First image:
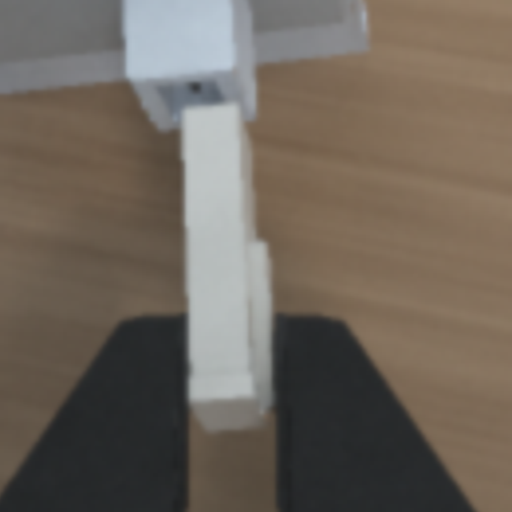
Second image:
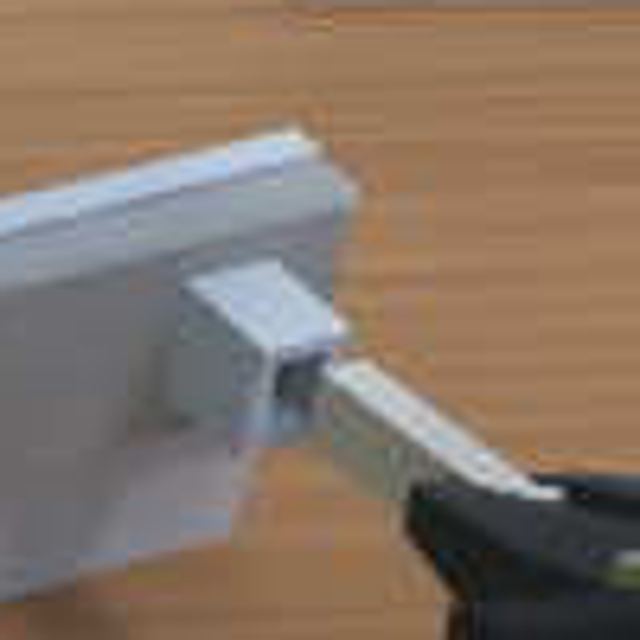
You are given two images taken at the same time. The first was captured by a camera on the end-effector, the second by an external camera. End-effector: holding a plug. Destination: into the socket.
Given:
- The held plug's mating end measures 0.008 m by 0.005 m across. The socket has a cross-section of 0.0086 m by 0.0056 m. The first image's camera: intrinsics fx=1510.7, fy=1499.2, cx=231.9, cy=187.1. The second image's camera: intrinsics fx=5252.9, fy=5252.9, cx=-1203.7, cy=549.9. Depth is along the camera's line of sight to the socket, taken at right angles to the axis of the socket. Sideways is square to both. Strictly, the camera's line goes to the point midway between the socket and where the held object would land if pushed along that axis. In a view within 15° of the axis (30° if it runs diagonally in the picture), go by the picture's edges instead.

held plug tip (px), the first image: [217, 123]
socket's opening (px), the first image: [194, 101]
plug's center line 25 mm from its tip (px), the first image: [227, 383]
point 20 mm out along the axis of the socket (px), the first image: [202, 306]
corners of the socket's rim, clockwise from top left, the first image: [154, 86], [215, 79], [231, 115], [174, 122]
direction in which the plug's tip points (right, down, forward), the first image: [-0.04, -0.91, 0.42]
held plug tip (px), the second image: [333, 399]
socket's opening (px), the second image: [294, 394]
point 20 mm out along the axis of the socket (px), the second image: [429, 512]
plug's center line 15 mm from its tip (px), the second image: [438, 478]
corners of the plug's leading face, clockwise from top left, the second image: [318, 368], [362, 357], [347, 431], [304, 442]
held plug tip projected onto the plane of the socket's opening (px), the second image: [314, 384]
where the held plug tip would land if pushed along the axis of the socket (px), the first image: [216, 96]

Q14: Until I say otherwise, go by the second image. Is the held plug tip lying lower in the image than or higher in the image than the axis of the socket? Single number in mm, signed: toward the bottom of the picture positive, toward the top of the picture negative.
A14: -2

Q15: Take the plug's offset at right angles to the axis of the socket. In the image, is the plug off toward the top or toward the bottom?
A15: Top

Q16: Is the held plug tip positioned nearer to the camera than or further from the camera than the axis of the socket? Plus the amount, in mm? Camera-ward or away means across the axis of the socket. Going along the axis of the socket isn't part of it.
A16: further, 1 mm

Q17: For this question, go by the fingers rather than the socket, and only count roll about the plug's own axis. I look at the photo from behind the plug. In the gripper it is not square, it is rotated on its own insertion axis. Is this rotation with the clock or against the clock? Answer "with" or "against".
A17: against

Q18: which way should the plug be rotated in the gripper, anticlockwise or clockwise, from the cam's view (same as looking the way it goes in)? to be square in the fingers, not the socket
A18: clockwise
